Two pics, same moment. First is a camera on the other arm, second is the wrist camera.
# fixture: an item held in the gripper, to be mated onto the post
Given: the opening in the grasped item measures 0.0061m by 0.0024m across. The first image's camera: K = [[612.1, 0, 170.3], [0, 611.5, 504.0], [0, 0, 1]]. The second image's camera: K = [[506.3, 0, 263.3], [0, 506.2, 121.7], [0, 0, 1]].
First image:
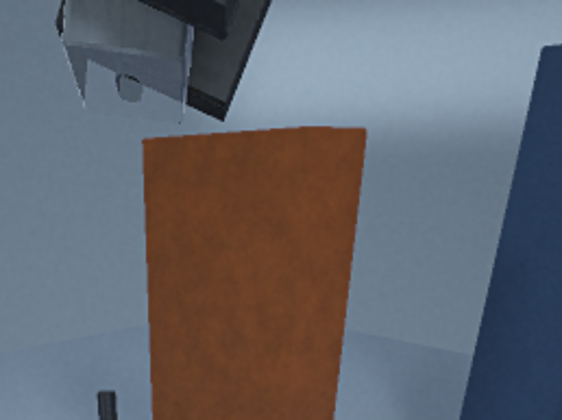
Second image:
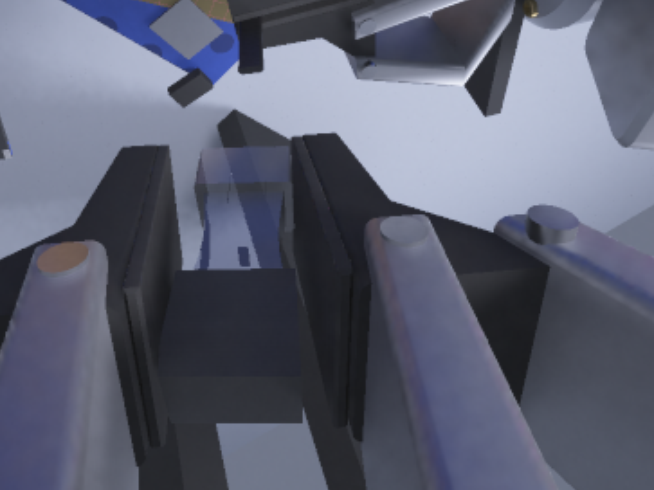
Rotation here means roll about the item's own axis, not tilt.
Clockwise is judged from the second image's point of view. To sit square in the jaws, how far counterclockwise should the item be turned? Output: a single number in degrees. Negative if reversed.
-3.0
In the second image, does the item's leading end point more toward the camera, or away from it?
Away
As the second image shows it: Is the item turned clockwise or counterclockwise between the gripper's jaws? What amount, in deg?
Counterclockwise, 3.0°
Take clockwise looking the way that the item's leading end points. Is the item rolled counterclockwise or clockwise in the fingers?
Counterclockwise
